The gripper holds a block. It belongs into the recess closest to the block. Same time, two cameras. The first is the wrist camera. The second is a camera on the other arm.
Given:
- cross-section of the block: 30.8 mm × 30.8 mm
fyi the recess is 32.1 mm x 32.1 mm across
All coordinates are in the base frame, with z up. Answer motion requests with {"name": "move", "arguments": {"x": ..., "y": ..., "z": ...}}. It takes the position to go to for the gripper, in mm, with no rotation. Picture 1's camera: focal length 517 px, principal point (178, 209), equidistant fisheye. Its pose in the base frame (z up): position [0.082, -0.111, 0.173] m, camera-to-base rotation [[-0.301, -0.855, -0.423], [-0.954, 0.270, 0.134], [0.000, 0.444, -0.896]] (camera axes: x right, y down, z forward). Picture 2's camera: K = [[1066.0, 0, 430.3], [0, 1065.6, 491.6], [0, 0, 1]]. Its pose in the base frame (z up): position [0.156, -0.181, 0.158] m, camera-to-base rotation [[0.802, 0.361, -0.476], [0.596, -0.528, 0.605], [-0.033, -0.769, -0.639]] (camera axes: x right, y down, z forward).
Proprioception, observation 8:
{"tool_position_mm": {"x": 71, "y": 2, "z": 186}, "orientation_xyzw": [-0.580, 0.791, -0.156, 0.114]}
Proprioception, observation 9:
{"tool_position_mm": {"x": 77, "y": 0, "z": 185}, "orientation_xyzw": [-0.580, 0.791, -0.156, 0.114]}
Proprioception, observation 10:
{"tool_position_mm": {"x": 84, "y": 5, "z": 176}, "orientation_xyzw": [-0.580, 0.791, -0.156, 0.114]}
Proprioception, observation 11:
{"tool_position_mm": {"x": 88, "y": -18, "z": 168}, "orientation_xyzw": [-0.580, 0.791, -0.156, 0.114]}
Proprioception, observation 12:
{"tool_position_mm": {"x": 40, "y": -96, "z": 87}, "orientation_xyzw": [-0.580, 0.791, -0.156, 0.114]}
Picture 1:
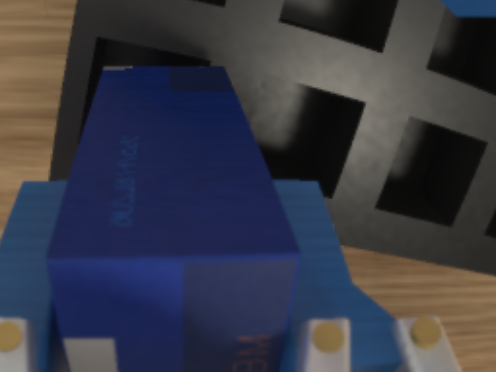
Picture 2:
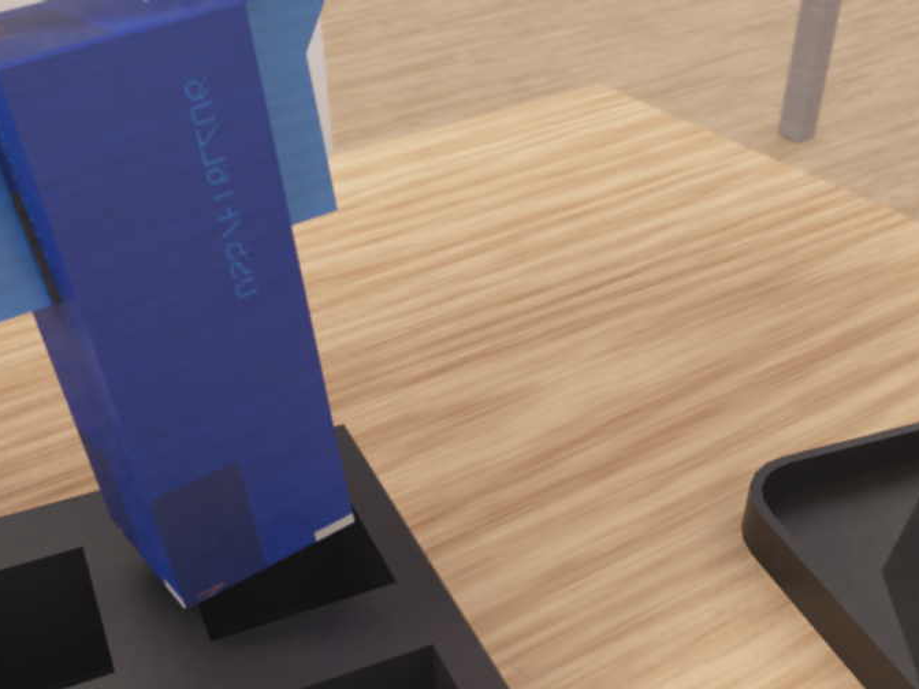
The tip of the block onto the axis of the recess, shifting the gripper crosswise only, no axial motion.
{"name": "move", "arguments": {"x": 45, "y": -91, "z": 87}}
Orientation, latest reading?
[-0.580, 0.791, -0.156, 0.114]
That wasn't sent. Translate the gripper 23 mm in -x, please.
{"name": "move", "arguments": {"x": 17, "y": -96, "z": 87}}
